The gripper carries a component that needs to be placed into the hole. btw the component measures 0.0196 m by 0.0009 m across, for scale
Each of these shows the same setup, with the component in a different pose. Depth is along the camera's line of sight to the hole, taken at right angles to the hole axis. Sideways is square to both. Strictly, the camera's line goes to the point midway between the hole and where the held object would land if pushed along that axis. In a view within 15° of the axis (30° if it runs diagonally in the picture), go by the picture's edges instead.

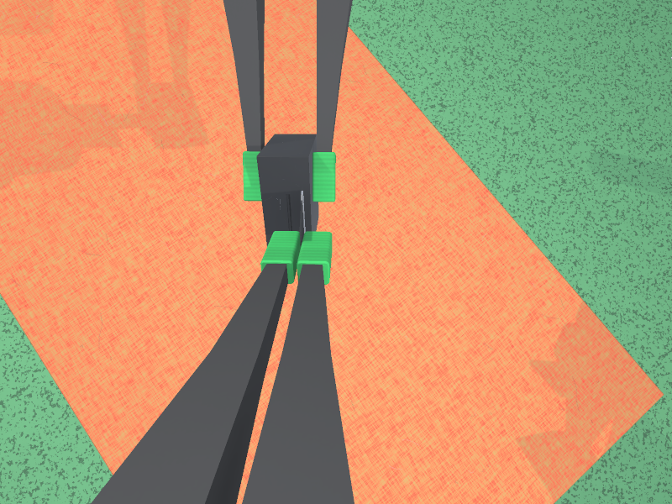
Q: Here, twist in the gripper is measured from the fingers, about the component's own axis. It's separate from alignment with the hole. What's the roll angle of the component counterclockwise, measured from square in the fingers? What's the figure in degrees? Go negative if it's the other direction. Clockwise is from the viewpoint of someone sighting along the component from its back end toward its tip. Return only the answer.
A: 0
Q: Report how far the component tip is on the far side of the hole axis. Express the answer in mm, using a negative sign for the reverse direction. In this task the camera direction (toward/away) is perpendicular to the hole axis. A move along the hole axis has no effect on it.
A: -4.3
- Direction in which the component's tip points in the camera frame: [-0.06, -0.54, 0.84]

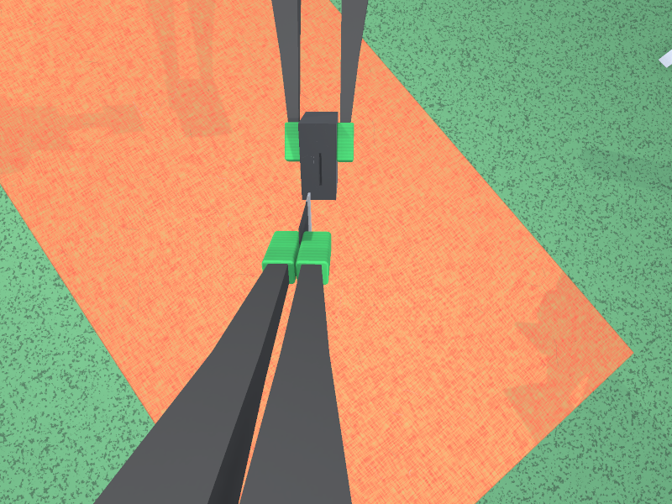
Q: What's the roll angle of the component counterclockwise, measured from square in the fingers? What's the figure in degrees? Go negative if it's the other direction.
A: 0
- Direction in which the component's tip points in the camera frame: [0.03, -0.51, 0.86]

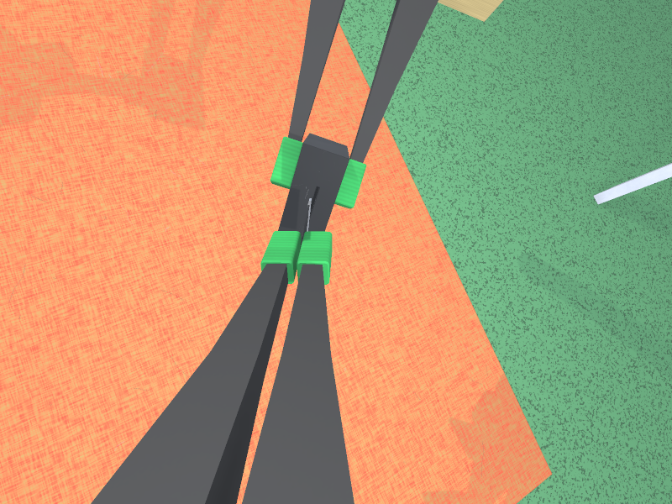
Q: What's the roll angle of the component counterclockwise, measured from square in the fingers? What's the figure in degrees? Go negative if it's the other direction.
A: -7
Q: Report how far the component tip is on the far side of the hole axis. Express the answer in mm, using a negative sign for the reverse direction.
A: +3.1
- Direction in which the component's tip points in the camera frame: [0.01, -0.42, 0.91]

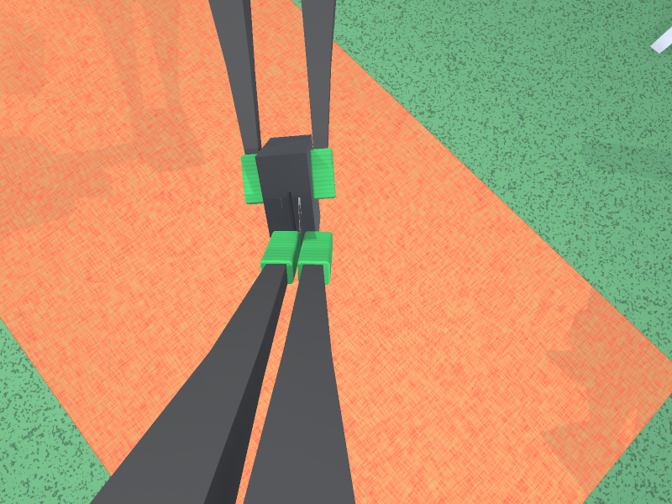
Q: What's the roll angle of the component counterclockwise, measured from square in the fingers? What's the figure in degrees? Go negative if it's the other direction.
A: 0
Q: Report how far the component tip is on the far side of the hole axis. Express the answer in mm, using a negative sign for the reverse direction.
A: +0.5
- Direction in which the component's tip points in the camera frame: [-0.12, -0.43, 0.90]

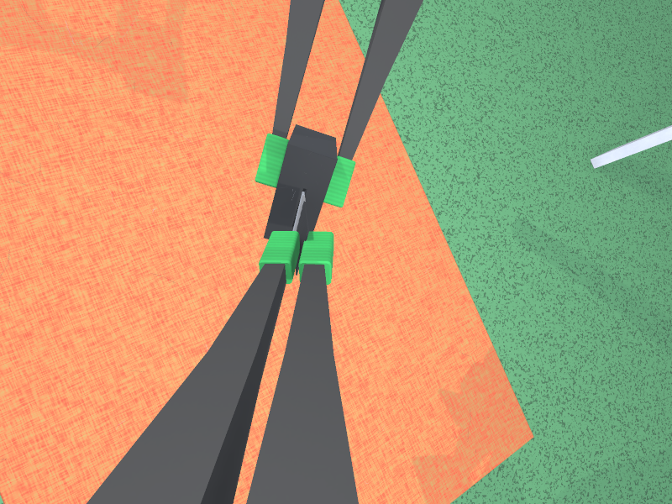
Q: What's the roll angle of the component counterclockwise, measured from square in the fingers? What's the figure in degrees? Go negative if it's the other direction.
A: -16
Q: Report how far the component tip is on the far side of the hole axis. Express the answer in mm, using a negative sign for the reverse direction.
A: 0.0
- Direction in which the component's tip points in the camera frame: [-0.13, -0.53, 0.84]

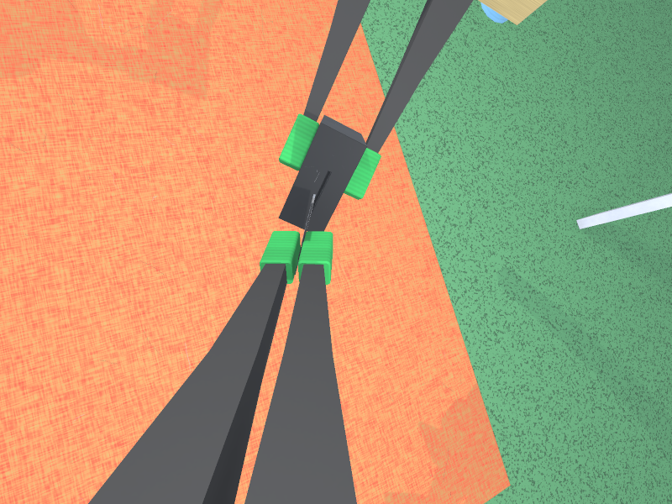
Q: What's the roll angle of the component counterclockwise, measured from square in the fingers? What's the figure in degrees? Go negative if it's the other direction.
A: -15
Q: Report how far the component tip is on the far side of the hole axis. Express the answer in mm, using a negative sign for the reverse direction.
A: +10.2
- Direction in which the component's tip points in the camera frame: [0.03, -0.49, 0.87]

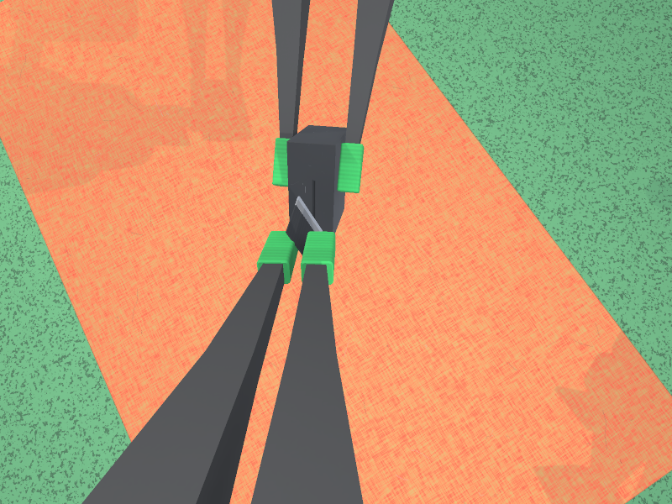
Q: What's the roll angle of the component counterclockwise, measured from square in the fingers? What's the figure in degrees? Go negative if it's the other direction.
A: +31
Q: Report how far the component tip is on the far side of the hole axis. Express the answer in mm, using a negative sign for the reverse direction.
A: +1.8
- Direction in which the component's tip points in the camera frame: [0.03, -0.49, 0.87]

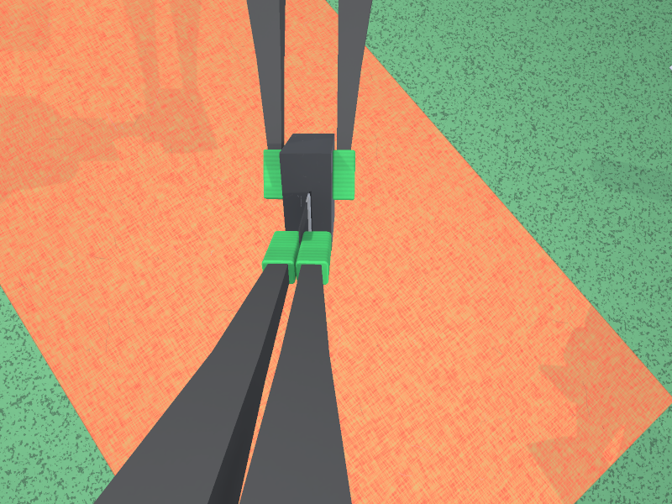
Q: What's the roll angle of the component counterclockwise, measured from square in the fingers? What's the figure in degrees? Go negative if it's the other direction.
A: 0
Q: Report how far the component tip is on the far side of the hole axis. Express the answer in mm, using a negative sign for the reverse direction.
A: 0.0
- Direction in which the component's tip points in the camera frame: [0.03, -0.49, 0.87]
